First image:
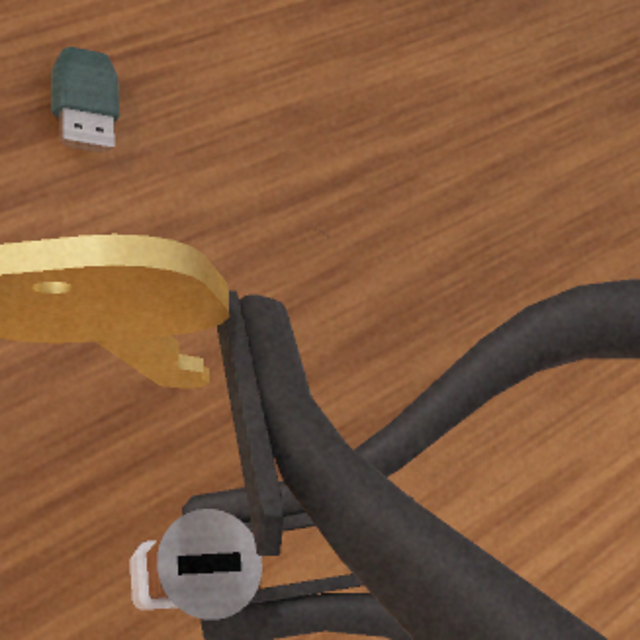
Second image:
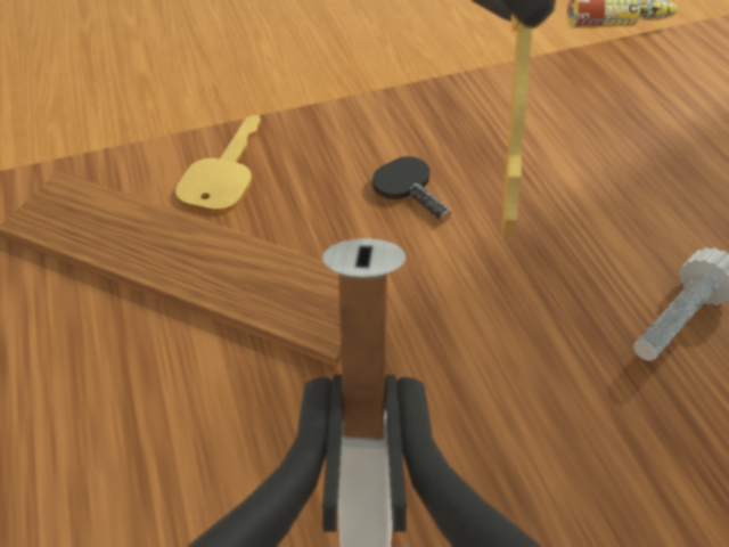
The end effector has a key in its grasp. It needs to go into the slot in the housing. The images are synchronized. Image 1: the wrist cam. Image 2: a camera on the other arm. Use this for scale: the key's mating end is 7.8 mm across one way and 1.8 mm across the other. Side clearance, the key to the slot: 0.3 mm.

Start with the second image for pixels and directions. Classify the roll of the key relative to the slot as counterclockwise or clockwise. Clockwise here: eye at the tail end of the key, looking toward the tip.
Clockwise
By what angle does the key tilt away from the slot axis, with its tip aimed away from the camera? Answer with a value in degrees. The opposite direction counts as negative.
-19
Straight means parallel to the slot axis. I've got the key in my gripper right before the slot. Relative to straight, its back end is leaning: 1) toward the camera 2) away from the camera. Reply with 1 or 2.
2
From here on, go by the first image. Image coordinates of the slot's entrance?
(209, 563)
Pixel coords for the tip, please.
(193, 381)
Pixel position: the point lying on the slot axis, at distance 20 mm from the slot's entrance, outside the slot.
(226, 556)
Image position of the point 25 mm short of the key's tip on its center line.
(141, 341)
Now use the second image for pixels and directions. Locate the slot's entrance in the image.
(364, 256)
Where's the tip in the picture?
(507, 236)
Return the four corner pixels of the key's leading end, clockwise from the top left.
(501, 235), (513, 236), (514, 237), (502, 237)
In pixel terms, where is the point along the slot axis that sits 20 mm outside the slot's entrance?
(362, 139)
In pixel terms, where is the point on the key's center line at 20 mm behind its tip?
(518, 109)
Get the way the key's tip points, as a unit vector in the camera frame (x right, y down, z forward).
[-0.04, 0.98, 0.17]
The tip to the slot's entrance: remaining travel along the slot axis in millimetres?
4 mm
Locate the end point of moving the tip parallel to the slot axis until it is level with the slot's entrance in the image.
(505, 260)
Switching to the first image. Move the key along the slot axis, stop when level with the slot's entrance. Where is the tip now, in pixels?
(190, 387)
